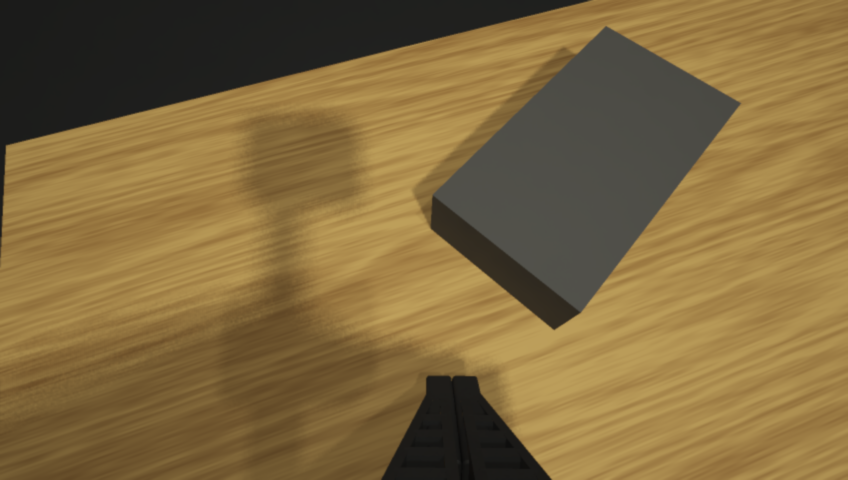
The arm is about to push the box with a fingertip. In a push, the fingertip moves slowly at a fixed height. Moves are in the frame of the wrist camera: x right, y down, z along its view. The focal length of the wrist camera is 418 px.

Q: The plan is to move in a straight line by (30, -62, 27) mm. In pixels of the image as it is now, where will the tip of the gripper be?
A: (526, 201)

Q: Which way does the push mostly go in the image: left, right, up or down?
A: up

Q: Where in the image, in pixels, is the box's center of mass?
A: (581, 167)

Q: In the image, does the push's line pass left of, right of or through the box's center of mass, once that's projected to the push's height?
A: Left of it

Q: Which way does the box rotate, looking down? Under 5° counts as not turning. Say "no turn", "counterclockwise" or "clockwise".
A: clockwise

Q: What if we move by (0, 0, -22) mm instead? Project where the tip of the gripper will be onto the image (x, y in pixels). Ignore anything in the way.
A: (455, 418)
